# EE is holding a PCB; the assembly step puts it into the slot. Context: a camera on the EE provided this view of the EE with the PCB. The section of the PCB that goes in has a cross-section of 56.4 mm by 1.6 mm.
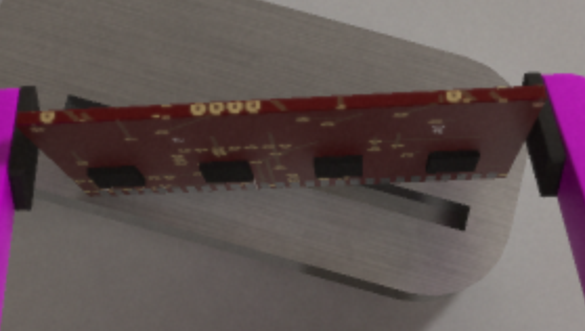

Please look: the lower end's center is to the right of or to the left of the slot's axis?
right
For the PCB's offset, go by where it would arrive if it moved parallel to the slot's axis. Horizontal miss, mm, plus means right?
3.5 mm
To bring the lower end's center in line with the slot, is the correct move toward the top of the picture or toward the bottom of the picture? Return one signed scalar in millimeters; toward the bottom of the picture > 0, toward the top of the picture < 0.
-3.7
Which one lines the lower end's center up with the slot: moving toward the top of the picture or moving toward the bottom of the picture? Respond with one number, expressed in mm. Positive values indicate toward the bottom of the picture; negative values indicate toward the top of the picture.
-3.7
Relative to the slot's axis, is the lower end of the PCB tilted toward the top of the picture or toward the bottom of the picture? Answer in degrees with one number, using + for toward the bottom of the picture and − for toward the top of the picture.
+1
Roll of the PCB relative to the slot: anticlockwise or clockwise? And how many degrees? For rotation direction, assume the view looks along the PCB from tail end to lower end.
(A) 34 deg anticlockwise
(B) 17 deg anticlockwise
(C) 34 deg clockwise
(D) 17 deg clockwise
B
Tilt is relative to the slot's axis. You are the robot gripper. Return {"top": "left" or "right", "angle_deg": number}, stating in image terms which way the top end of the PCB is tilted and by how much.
{"top": "left", "angle_deg": 9}
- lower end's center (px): [294, 182]
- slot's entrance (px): [265, 162]
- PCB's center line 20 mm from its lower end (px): [285, 148]
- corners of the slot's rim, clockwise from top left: [68, 94], [470, 206], [464, 231], [60, 118]
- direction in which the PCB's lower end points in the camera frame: [0.11, 0.23, 0.97]
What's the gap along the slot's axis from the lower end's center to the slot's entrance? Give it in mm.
Hard to tell when looking along the axis: roughly 0 to 18 mm. A side view would help.
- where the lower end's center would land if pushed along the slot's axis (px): [290, 188]
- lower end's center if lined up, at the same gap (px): [268, 155]
